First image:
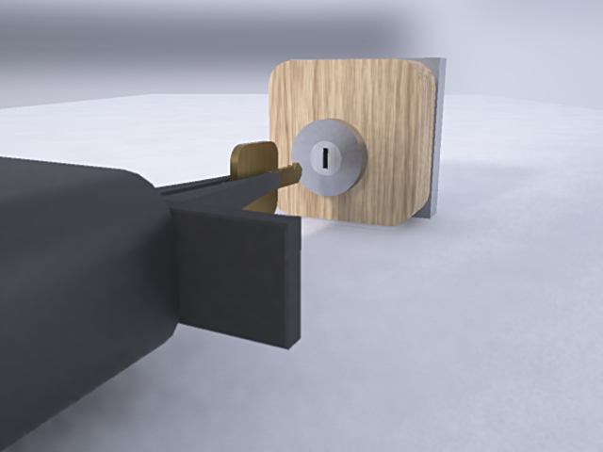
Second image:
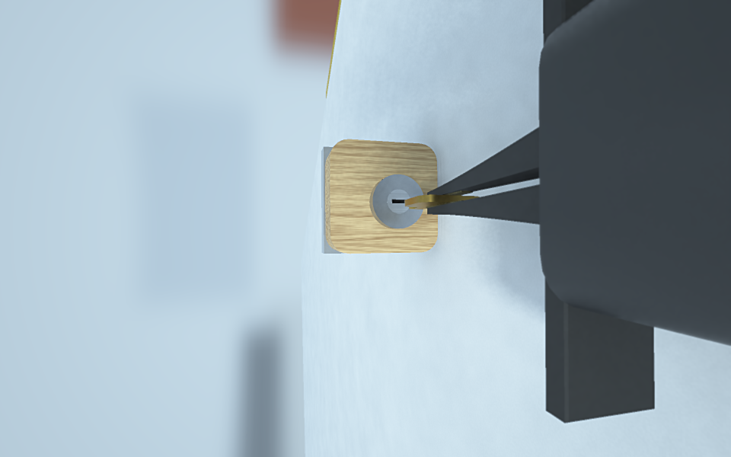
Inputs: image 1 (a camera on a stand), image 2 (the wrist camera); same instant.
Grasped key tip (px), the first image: x=300, y=171
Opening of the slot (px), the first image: x=325, y=158
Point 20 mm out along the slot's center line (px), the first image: x=304, y=165
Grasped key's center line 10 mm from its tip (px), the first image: x=288, y=174
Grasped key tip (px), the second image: x=413, y=207
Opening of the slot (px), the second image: x=398, y=201
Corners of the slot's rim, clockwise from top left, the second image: x=391, y=199, x=405, y=199, x=405, y=203, x=391, y=203
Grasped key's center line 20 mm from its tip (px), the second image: x=428, y=204
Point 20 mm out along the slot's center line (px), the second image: x=411, y=197
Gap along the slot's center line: 13.9 mm
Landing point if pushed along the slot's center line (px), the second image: x=404, y=209
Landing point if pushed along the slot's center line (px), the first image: x=314, y=166
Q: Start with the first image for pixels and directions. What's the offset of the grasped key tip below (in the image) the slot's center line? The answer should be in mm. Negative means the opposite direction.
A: +1.7
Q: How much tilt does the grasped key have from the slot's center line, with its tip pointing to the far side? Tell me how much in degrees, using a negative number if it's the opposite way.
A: +1
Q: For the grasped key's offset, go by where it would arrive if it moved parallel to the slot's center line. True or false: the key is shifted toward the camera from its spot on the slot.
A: False
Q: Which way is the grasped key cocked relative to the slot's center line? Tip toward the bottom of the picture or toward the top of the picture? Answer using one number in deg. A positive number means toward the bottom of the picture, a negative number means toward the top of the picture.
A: +2
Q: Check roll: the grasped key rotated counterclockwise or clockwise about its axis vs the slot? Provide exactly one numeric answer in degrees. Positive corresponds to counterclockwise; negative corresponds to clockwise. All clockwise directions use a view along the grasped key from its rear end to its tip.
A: -1
